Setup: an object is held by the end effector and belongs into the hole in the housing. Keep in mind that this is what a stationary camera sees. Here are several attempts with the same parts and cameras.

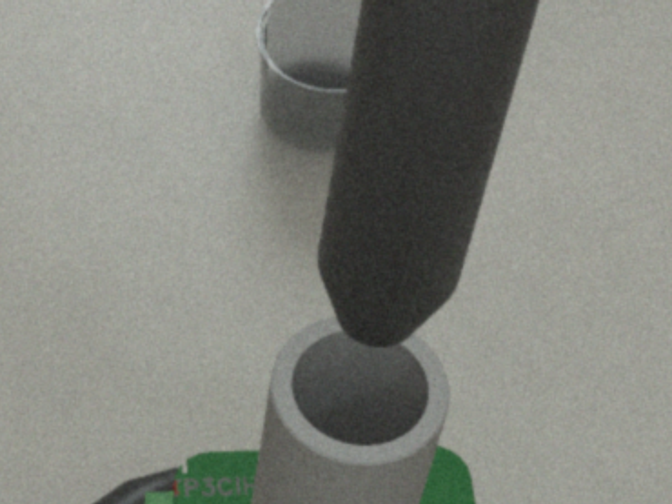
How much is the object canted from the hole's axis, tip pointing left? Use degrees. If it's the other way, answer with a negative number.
0

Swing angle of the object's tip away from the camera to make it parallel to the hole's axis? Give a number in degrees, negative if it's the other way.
0
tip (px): [377, 313]

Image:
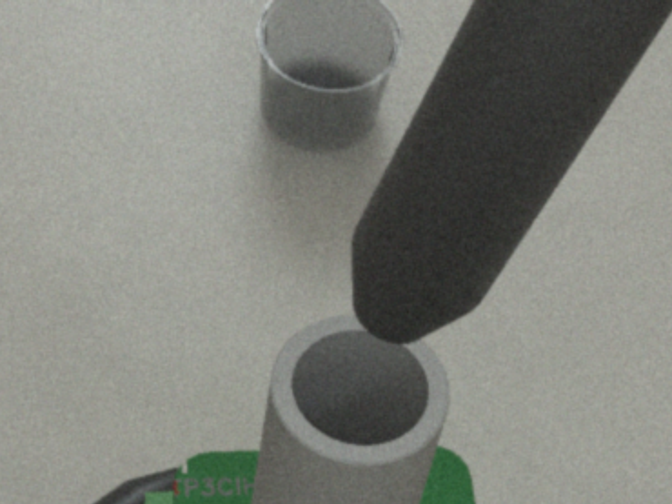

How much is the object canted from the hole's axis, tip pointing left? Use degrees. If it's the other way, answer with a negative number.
11
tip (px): [392, 308]

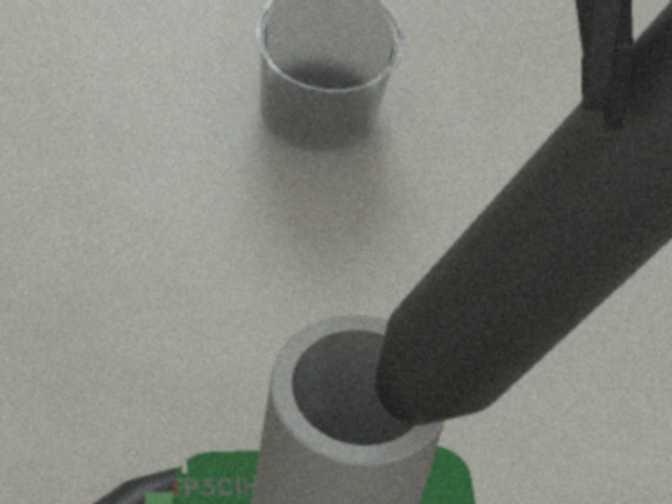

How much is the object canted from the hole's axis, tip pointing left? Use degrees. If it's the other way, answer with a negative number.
18

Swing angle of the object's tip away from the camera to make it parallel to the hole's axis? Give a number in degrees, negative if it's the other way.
0
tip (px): [410, 390]

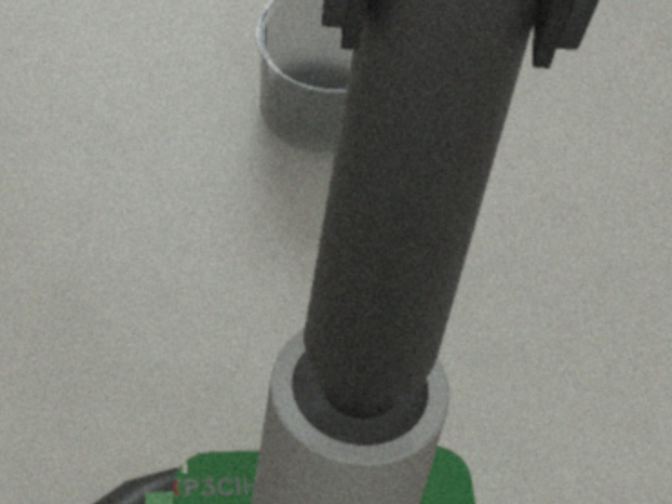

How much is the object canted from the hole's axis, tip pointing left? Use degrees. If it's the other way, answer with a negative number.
0

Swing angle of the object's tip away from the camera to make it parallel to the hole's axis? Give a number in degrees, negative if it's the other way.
0
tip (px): [360, 385]

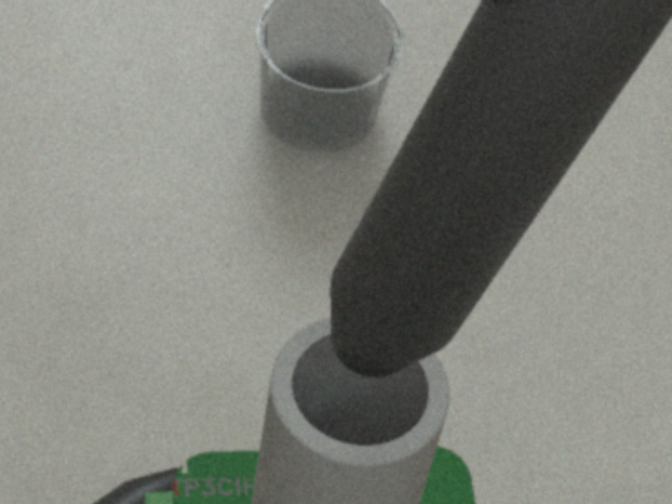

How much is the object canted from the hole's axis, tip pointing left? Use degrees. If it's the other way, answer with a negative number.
12
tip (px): [368, 343]

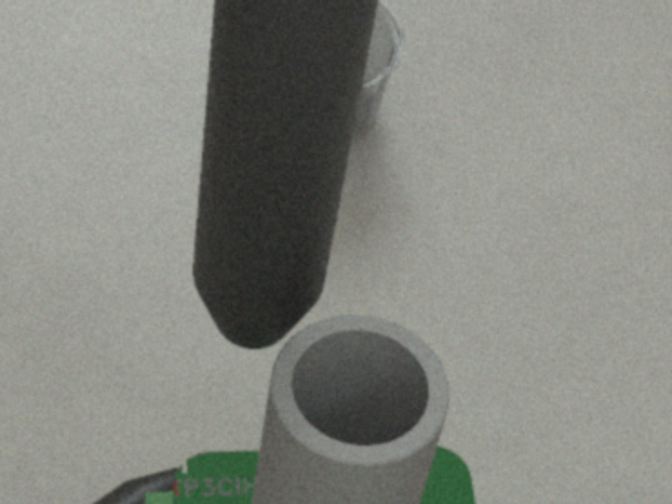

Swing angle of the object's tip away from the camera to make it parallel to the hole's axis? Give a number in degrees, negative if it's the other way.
-2
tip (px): [253, 316]

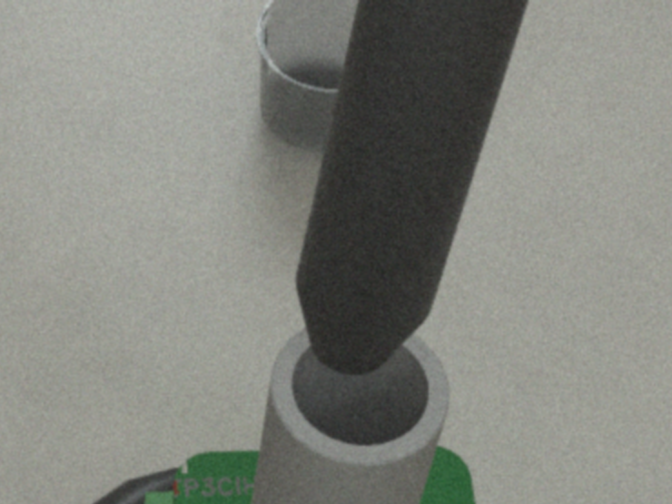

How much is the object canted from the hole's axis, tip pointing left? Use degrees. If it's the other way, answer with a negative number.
2

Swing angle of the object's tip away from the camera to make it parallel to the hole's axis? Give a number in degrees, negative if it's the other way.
8
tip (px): [349, 344]

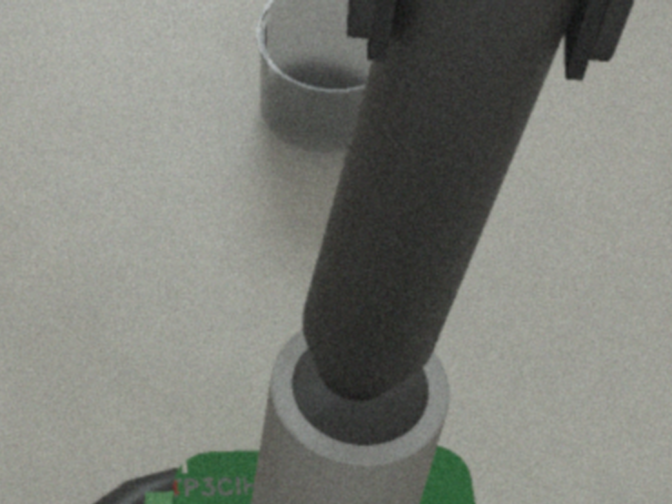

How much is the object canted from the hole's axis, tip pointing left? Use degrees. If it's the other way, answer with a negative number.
3

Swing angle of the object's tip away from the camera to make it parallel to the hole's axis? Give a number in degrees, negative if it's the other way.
-4
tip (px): [355, 366]
